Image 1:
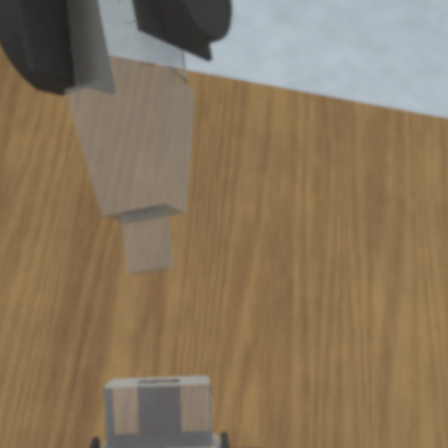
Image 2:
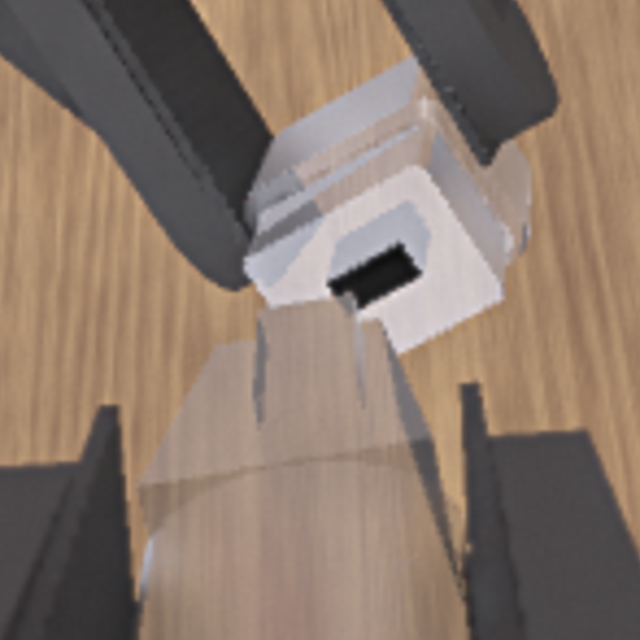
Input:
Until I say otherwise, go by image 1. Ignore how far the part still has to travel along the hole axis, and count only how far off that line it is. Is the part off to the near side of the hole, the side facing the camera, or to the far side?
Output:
near
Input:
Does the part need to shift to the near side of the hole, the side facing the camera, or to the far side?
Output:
far
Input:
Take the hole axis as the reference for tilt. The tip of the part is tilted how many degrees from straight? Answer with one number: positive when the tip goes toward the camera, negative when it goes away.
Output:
+5°
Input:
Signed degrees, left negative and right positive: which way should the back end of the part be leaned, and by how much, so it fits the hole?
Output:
+4°
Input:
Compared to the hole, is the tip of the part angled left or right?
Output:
Right.
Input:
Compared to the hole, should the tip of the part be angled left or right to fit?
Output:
Left.
